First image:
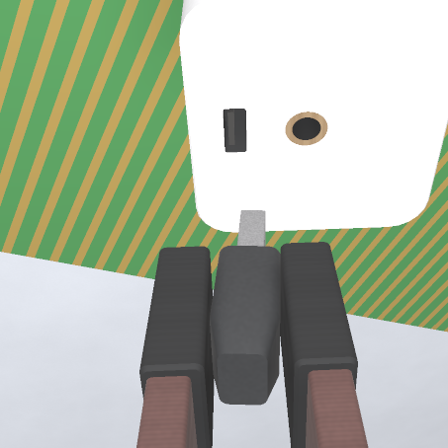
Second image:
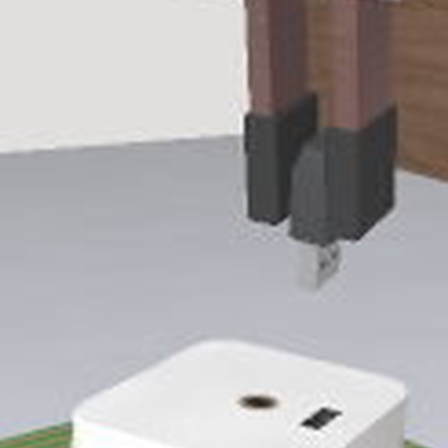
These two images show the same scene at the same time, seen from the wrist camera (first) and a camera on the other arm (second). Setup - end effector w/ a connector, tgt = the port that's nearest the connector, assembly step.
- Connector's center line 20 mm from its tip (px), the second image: (323, 197)
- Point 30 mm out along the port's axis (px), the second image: (331, 294)
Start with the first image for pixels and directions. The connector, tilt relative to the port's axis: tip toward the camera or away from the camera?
Away
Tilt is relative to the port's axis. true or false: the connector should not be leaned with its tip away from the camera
true
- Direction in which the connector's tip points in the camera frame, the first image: [0.04, -0.48, 0.88]
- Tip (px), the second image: (318, 278)
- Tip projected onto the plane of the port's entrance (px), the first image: (248, 127)
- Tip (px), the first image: (253, 236)
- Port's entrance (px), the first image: (235, 131)
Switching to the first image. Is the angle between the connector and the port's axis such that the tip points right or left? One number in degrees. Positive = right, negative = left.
+4.5
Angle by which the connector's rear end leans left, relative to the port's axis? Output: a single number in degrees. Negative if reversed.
+4.5
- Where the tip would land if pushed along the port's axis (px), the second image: (307, 416)
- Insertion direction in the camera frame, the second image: [-0.09, 0.96, 0.27]
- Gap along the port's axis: 33.3 mm
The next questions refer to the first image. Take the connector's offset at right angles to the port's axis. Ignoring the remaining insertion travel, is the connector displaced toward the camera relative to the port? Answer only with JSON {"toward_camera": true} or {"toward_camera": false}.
{"toward_camera": true}
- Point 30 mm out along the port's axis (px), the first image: (237, 227)
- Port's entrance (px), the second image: (320, 418)
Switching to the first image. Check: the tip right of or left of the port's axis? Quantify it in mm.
Right, 3.0 mm
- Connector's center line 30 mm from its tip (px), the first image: (244, 362)
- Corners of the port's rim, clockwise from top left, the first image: (222, 108), (246, 108), (247, 151), (225, 152)
